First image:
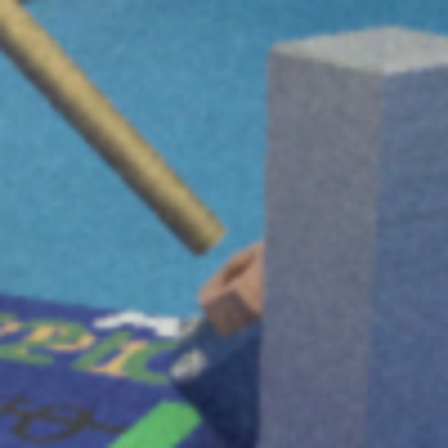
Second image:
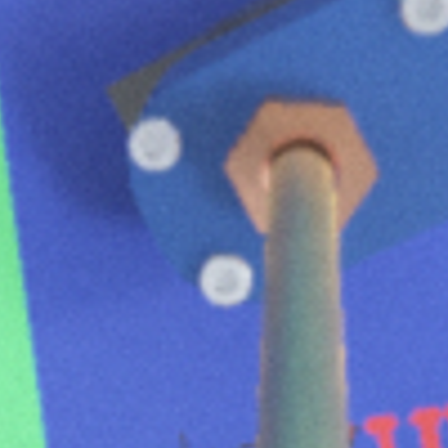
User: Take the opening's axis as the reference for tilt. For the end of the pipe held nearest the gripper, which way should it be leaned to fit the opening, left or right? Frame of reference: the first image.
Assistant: right
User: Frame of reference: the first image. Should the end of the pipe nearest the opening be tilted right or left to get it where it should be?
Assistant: left
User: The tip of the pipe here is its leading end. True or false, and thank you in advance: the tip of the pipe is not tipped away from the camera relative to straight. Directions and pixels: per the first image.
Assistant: False
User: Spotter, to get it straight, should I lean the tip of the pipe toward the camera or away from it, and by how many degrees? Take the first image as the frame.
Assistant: Toward the camera, 4.7°
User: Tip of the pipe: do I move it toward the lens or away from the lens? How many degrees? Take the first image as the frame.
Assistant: Toward the lens, 4.7°
